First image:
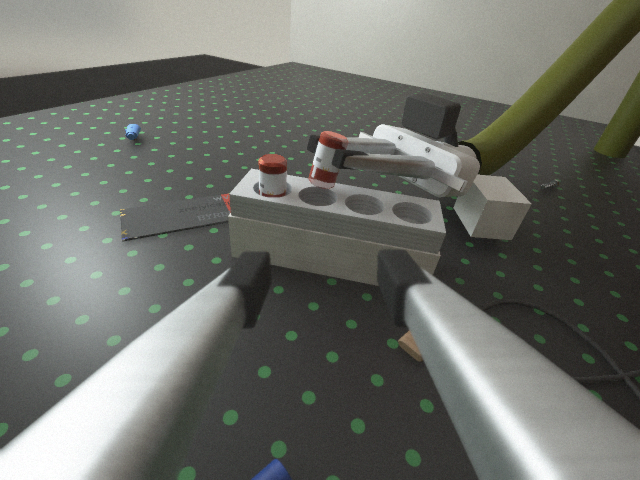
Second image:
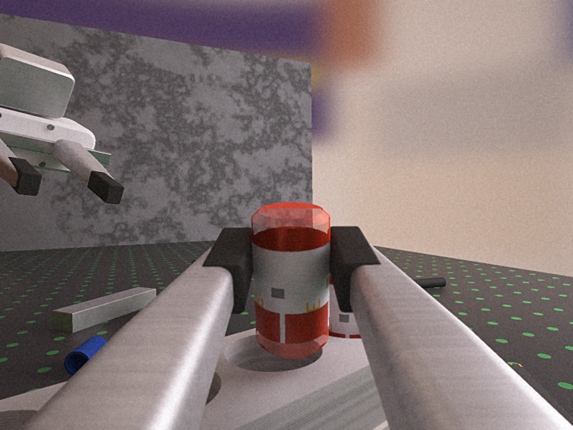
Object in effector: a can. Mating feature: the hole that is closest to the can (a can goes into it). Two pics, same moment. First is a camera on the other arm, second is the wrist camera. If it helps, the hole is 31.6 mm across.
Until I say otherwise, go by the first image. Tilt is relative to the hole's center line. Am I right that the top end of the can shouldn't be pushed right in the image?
Yes
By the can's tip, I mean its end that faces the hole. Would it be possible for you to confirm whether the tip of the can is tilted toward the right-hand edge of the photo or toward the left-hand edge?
It is tilted toward the left-hand edge.
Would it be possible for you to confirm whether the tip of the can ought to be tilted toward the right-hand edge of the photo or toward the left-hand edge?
It ought to be tilted toward the right-hand edge.
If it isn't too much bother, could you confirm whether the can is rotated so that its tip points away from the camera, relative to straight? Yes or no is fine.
No
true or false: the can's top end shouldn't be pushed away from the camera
true
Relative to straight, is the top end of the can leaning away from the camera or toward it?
It leans 9 degrees away from the camera.
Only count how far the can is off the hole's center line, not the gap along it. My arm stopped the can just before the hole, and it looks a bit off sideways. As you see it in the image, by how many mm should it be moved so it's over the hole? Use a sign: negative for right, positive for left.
+1.2 mm
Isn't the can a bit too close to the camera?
No
